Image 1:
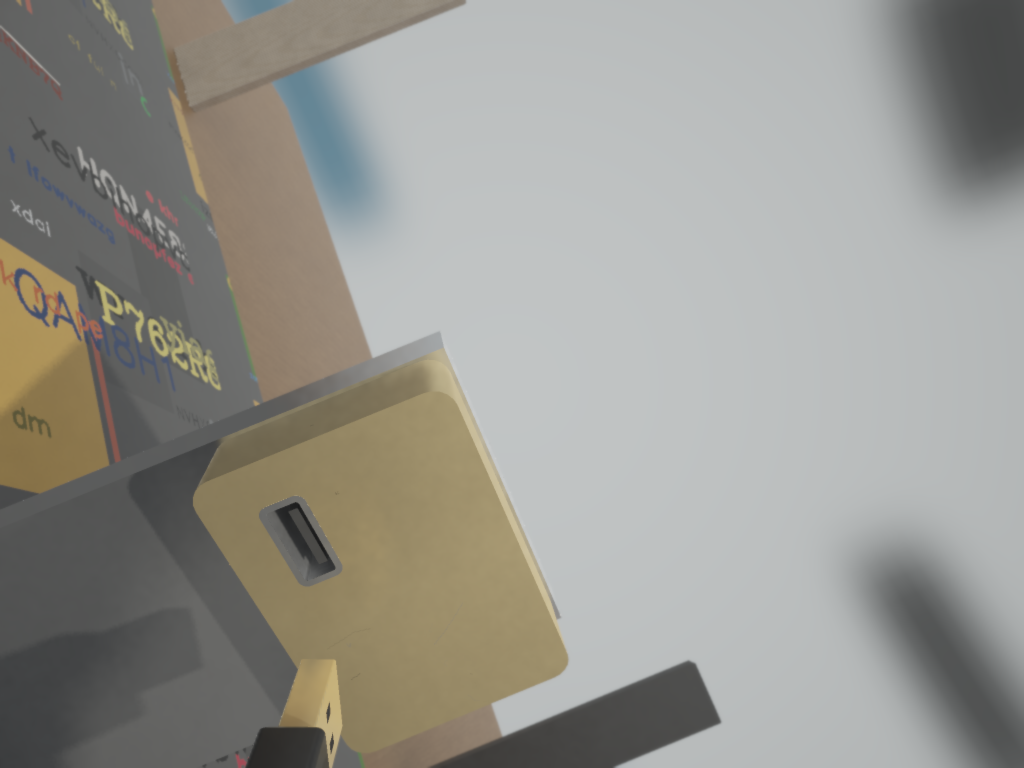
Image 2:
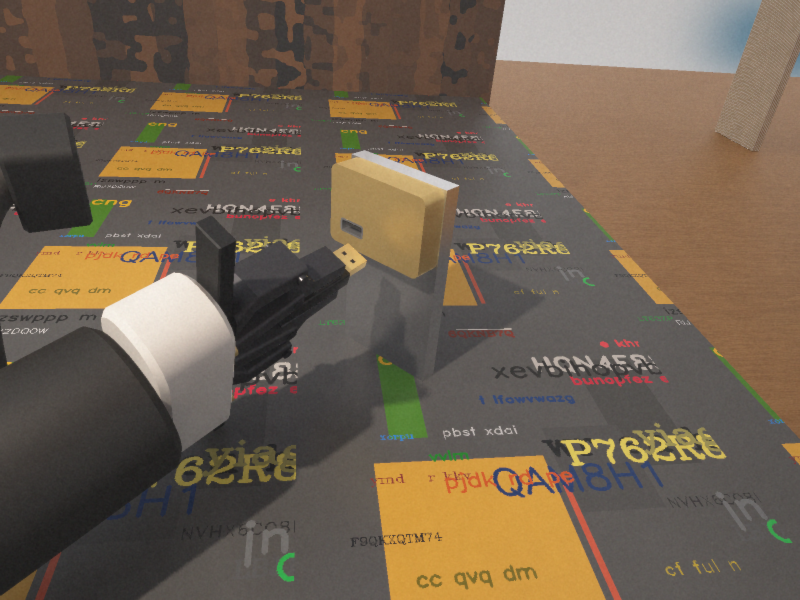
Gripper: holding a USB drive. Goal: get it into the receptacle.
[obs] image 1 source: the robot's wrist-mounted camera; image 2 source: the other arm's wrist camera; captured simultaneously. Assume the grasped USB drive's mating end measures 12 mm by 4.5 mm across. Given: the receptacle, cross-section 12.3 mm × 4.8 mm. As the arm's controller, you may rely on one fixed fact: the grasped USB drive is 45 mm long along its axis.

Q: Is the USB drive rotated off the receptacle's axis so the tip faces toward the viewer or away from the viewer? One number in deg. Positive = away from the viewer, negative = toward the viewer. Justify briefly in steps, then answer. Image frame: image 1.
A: If it were straight, the USB drive would be seen about 43° from end-on
It's seen about 47° from end-on
Its rear end leans 47 - 43 = 4° away from the viewer, so its tip points toward the viewer
=> -4

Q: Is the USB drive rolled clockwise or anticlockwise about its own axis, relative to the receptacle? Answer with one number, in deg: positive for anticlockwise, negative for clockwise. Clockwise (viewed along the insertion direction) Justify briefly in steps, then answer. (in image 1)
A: Across its tip, its midline runs from (305, 692) to (339, 692)
Matched to the receptacle, that would run from (307, 697) to (337, 688)
So it's rolled about 21° clockwise
=> -21

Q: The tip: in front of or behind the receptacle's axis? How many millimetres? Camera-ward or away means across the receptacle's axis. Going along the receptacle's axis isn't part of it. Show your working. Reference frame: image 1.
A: Image 1: tip at (322, 692), receptacle at (301, 542)
Image 2: tip at (356, 254), receptacle at (351, 228)
Let g be the gap along the axis, d the offset away from image 1's camera, and s the offset to the right in image 1
s ≈ 5.9 mm
In image 1 it looks 18.8 mm out along the axis: 0.55 g + 0.84 d - 0.04 s = 18.8
In image 2 it looks 2.3 mm out along the axis: 0.76 g - 0.24 d - 0.61 s = 2.3
Solving: g = 12.4 mm, d = 14.6 mm
=> Behind, 14.6 mm

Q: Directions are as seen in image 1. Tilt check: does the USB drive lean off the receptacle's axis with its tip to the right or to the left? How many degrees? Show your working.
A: Tip at (322, 692)
10 mm back along its center line: (303, 757)
If it were straight, that would be at (315, 754)
The difference has a component of 11.2 px to the left
At about 8.53 px/mm, that's 11.2 / 8.53 = 1.3 mm
Its rear end leans asin(1.3 / 10) = 7° that way, so its tip points to the right
=> Right, 7°
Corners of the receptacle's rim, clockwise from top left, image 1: (265, 514), (297, 500), (336, 568), (305, 581)
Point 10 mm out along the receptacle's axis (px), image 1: (292, 585)
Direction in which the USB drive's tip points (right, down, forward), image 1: [-0.01, -0.39, 0.92]
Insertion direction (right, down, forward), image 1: [-0.15, -0.35, 0.92]
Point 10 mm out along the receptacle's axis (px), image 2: (336, 234)
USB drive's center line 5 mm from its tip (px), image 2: (348, 259)
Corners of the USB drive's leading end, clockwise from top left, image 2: (348, 242), (367, 260), (365, 266), (346, 249)
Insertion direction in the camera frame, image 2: [0.65, -0.37, 0.67]
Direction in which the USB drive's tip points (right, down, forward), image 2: [0.66, -0.48, 0.57]
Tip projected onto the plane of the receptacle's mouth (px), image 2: (376, 246)
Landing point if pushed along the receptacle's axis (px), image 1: (330, 630)

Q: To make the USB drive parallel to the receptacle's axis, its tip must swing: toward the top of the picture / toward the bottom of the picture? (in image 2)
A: Down

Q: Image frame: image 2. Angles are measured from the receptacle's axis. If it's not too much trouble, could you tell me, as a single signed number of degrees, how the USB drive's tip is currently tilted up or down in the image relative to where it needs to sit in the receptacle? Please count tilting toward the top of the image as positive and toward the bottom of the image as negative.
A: +6°

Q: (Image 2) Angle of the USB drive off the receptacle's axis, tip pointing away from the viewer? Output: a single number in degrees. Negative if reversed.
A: -6
